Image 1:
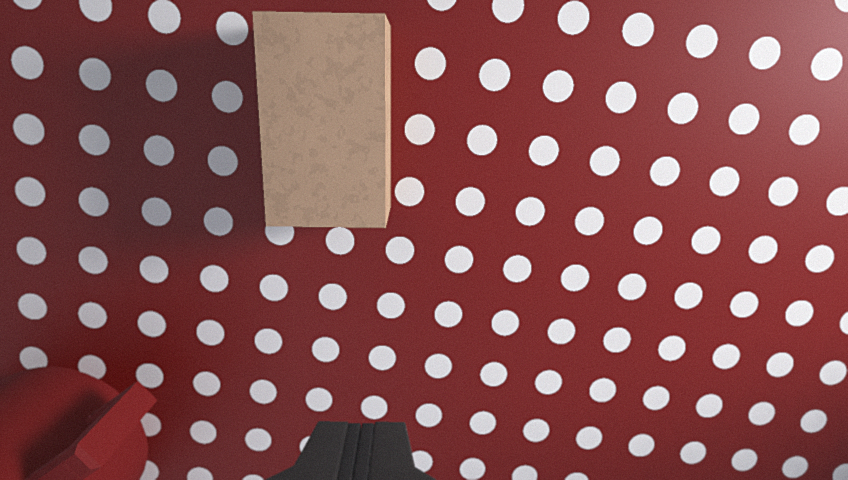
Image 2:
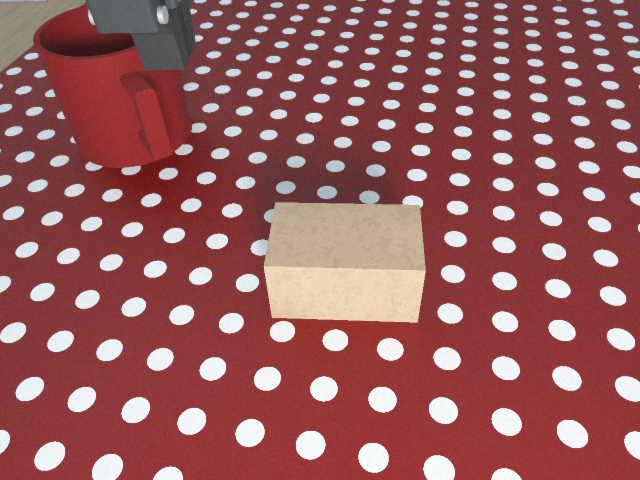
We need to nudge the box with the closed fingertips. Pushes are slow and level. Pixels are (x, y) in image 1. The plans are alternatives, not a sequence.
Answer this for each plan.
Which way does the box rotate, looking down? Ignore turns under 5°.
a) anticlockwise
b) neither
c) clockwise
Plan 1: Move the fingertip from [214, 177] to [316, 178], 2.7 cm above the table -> a
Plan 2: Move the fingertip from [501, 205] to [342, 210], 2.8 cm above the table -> c
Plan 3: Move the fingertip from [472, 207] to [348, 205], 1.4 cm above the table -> c
